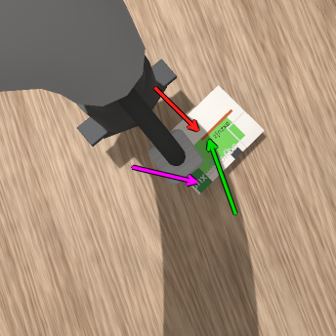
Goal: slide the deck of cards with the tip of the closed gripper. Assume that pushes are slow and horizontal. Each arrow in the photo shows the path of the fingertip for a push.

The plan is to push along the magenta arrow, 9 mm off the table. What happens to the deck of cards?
It slides, and turns counterclockwise by about 20° (seen from above).
